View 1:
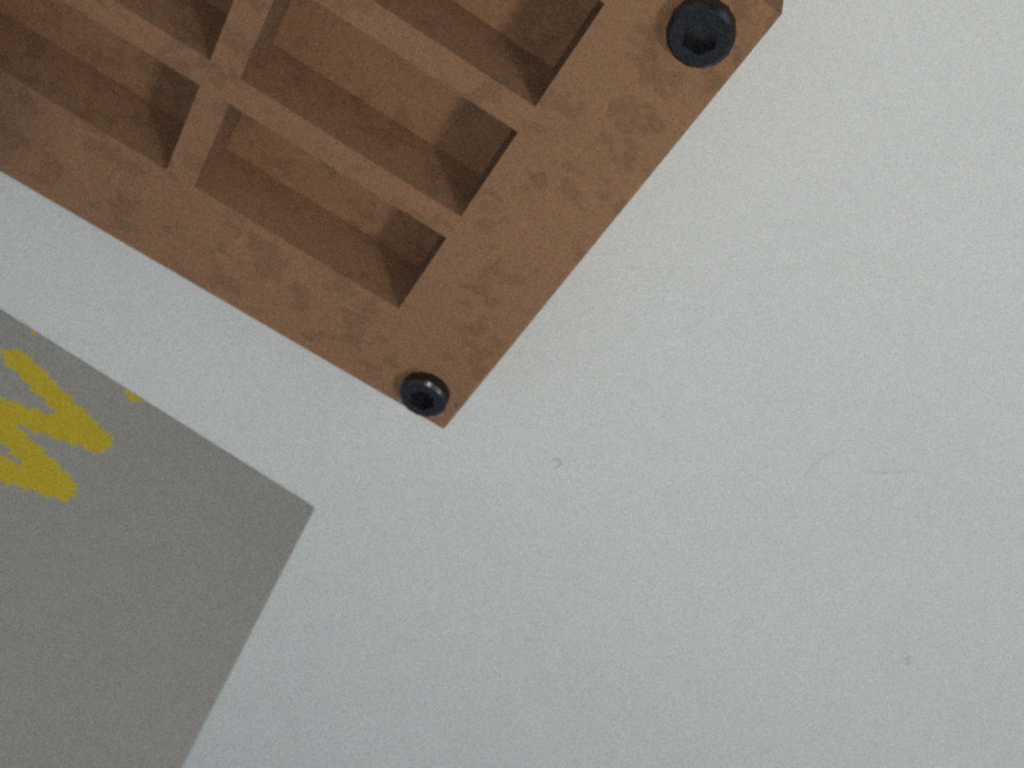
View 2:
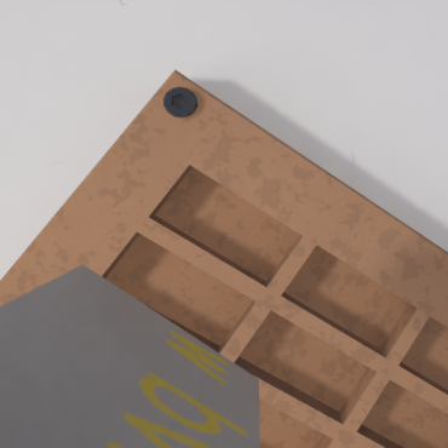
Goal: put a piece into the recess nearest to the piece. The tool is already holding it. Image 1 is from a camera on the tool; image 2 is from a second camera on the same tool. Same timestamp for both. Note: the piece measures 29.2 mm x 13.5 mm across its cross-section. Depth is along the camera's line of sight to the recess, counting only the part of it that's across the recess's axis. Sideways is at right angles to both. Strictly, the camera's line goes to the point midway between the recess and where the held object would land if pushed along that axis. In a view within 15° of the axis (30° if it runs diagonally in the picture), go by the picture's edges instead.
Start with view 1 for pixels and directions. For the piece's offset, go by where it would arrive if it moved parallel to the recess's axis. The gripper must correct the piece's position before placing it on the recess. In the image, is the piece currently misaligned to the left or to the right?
To the left
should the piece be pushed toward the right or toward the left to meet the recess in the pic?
toward the right
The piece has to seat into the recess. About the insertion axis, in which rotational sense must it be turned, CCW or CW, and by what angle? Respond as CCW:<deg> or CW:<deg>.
CCW:4
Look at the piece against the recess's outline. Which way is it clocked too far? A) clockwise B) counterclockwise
A
